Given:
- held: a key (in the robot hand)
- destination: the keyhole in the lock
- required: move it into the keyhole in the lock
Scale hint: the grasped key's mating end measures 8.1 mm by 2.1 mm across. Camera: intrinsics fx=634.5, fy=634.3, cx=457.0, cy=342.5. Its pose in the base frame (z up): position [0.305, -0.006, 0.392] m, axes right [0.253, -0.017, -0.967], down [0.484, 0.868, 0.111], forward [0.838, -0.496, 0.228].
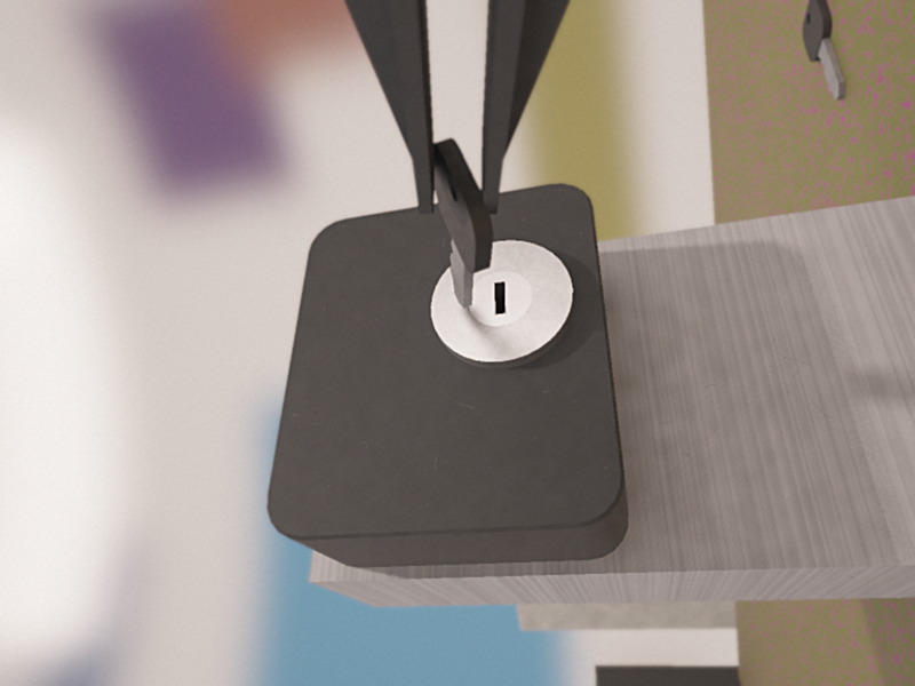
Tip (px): [460, 296]
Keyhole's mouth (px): [500, 298]
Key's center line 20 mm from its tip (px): [461, 250]
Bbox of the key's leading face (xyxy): [454, 290, 467, 302]
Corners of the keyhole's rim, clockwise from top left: [494, 282], [505, 281], [506, 313], [494, 315]
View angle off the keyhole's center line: 35.3 degrees
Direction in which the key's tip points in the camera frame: [0.00, 0.37, 0.93]
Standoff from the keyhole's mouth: 2.1 mm
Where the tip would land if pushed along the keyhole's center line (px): [463, 301]
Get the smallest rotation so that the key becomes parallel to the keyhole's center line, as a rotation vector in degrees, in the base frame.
[0, 15, 8]
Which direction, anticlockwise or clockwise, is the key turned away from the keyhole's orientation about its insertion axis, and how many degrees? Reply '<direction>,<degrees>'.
anticlockwise,21.4
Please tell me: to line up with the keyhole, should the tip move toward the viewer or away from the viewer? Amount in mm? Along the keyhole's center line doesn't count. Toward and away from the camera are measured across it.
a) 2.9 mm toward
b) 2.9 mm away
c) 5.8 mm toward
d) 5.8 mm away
a
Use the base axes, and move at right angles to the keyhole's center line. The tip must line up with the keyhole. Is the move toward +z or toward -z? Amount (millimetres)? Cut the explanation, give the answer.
8.3 mm -z
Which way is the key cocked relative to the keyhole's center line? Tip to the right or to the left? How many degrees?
11.1 degrees left
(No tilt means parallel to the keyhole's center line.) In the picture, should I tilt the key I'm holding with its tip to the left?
No
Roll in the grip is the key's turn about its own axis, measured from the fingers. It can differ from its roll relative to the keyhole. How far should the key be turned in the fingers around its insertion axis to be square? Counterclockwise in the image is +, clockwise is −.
-21.4°
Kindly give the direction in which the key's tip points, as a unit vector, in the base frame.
[0.96, -0.14, 0.25]
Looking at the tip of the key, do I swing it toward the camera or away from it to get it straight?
Toward
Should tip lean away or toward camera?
toward
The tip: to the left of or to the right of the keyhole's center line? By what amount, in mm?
7.8 mm left
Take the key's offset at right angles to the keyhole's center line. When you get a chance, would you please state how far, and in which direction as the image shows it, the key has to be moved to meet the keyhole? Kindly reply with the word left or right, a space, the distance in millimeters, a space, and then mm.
right 7.8 mm
